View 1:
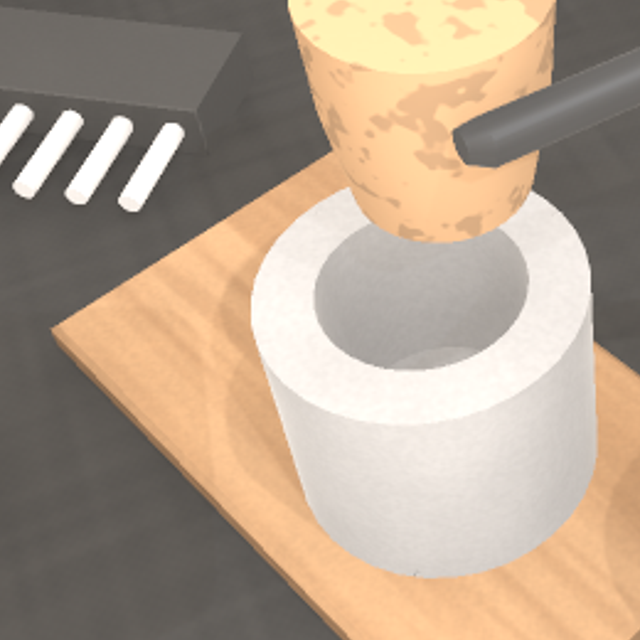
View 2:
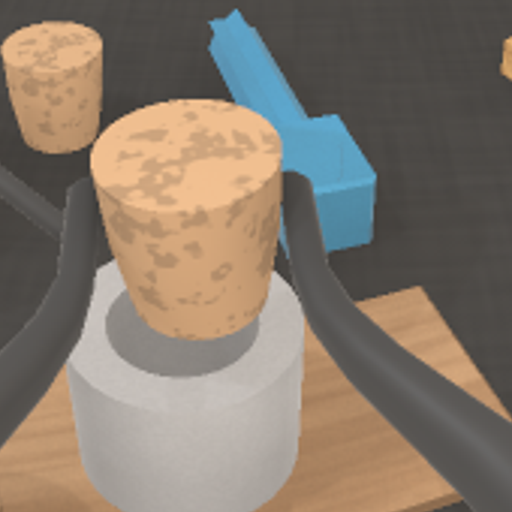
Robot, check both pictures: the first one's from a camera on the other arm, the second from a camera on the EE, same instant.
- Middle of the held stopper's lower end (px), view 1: (442, 174)
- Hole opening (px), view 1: (421, 285)
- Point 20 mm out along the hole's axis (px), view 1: (396, 140)
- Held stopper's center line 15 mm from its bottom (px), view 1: (430, 59)
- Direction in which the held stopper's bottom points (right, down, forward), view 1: [-0.01, 0.66, 0.75]
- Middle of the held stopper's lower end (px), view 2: (200, 291)
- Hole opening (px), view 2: (182, 321)
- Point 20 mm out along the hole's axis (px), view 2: (176, 215)
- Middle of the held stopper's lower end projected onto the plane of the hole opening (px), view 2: (202, 346)
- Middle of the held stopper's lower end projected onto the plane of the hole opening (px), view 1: (453, 249)
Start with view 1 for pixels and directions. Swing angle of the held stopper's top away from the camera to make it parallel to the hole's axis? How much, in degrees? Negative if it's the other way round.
2
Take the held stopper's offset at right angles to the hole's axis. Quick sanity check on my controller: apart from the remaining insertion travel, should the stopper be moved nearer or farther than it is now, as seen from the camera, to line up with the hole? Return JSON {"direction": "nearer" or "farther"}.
{"direction": "nearer"}
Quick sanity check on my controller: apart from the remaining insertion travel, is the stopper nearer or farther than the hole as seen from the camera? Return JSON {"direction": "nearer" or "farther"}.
{"direction": "farther"}
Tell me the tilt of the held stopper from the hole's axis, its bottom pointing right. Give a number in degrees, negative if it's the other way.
-1
